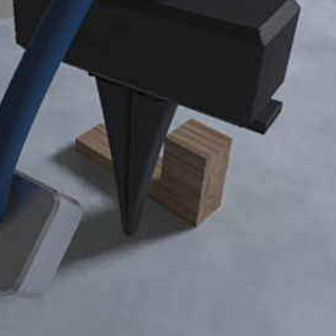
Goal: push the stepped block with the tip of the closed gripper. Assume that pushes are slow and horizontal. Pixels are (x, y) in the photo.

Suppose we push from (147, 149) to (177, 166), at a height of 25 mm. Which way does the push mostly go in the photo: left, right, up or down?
right

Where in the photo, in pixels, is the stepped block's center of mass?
(167, 167)

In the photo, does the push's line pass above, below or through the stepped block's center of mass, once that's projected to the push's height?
Through it

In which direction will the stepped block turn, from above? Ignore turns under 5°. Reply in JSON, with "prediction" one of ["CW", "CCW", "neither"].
{"prediction": "neither"}
